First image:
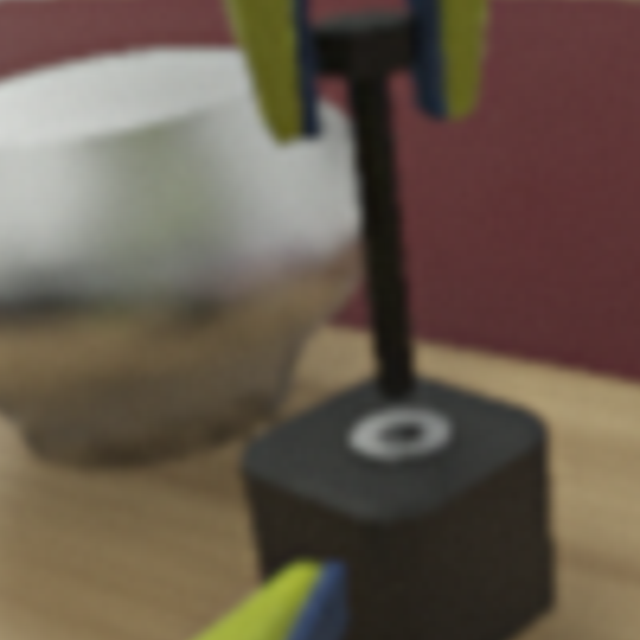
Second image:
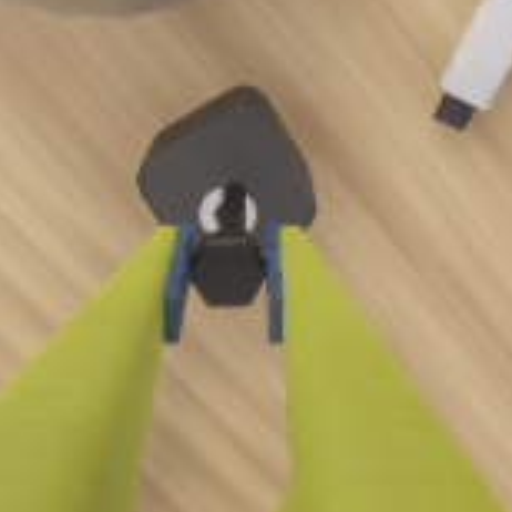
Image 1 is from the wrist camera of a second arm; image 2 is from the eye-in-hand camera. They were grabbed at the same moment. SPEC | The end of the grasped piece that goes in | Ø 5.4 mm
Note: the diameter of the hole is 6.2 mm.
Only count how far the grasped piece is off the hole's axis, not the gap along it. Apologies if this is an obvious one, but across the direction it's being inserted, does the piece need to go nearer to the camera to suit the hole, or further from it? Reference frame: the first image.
nearer
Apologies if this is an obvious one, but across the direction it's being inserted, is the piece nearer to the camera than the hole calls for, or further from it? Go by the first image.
further
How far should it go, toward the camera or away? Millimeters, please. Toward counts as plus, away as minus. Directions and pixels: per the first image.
+5.8 mm
